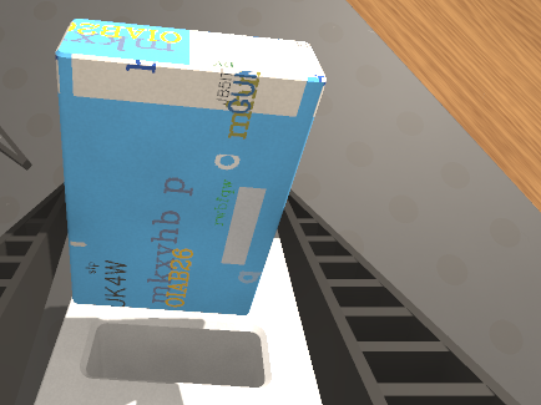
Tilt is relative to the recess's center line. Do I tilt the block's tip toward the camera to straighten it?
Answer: Yes.
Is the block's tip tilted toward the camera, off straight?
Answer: No.
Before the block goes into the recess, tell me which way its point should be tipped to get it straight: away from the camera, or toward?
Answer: Toward
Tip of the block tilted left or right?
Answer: Left
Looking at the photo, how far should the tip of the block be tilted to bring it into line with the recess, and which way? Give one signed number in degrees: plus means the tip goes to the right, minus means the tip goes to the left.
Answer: 4°
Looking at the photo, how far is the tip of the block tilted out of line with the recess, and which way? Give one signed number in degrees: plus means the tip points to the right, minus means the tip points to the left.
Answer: -4°
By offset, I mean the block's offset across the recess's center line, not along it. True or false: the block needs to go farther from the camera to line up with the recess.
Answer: False
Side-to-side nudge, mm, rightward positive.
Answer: 5 mm
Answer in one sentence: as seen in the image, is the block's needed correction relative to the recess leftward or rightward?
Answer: Its needed correction is rightward.
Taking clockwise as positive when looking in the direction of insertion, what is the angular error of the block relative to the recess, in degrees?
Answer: -3°
